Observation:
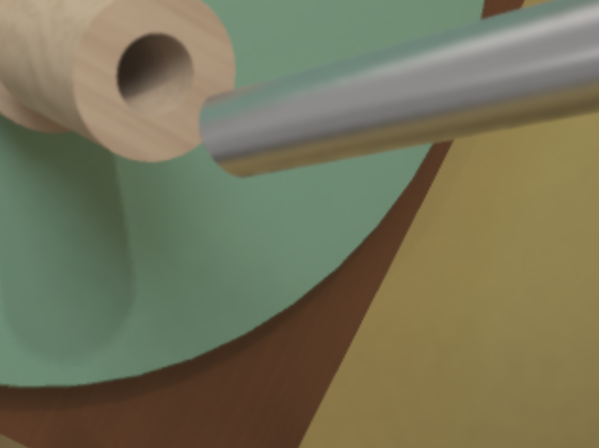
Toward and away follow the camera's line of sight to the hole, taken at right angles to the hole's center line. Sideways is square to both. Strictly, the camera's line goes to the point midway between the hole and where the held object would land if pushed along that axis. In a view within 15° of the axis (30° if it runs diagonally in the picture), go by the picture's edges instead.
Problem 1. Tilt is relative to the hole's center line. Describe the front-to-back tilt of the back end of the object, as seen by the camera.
Leaning away from the camera
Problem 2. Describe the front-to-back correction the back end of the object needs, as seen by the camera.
Leaning toward the camera
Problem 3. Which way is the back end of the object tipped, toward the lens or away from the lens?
Away from the lens
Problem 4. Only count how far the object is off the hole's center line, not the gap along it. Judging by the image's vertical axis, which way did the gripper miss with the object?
Down
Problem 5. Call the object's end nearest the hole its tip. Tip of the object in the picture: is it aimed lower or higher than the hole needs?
lower
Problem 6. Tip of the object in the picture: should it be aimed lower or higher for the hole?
higher
